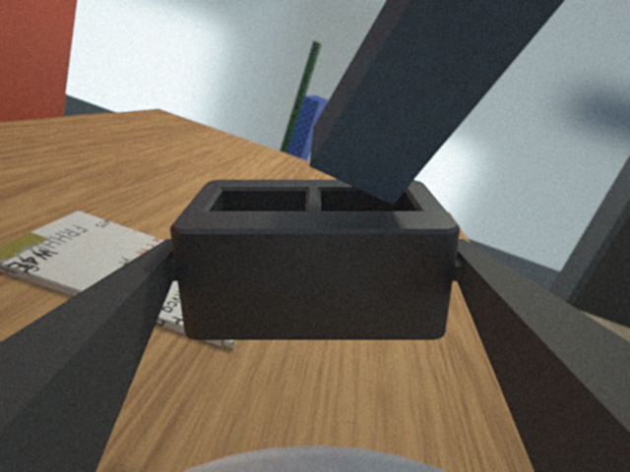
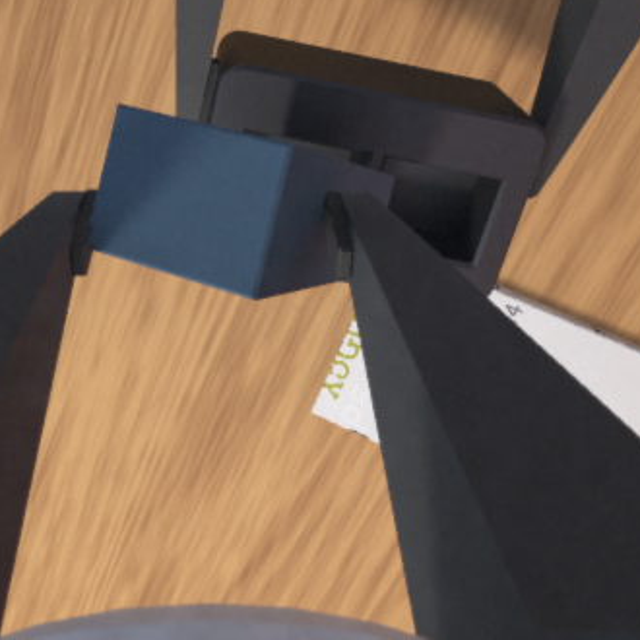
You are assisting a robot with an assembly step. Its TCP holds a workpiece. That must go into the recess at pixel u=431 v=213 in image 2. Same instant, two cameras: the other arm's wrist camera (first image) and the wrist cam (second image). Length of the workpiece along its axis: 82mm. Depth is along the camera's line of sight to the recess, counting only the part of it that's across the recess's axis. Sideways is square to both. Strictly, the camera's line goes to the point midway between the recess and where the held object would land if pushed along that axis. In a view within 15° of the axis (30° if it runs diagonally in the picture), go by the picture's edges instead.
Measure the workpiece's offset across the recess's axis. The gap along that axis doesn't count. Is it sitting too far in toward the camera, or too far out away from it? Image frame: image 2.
Too far in toward the camera
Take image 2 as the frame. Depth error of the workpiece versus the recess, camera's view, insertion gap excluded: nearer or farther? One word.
nearer
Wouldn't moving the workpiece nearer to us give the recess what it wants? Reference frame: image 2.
No
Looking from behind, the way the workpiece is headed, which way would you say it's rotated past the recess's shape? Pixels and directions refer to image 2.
Counterclockwise.
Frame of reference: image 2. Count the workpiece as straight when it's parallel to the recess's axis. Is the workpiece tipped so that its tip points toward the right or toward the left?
Its tip points toward the right.
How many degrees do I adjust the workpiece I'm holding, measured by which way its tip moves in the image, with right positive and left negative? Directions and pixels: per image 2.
-10°
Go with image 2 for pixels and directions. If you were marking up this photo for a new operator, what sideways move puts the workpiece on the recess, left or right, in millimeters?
Right, 23.9 mm
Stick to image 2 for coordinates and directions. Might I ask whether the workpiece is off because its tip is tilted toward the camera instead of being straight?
No
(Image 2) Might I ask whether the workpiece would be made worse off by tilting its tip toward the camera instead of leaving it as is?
No
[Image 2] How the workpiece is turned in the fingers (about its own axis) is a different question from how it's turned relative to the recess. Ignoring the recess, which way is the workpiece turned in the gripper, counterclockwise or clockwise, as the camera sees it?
It's turned clockwise in the gripper.
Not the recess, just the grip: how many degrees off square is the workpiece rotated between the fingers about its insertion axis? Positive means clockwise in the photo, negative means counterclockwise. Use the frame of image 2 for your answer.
14°
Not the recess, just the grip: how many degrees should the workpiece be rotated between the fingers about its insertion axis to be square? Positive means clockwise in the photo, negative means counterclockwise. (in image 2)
-14°
